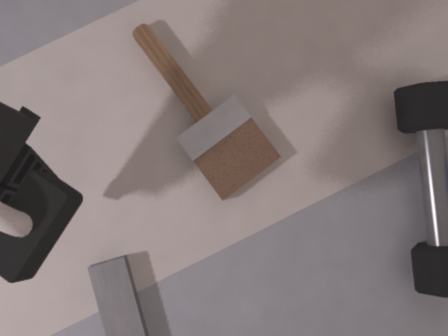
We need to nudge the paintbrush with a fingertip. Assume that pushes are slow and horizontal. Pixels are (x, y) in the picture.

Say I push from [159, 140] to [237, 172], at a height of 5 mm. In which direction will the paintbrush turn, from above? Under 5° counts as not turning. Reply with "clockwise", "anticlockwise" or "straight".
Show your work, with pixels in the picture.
In the picture, it goes mostly right.
The center of mass is at [209, 122].
The push's line passes below the center of mass.
Pushing right, below the center of mass, turns it counterclockwise.
Answer: anticlockwise
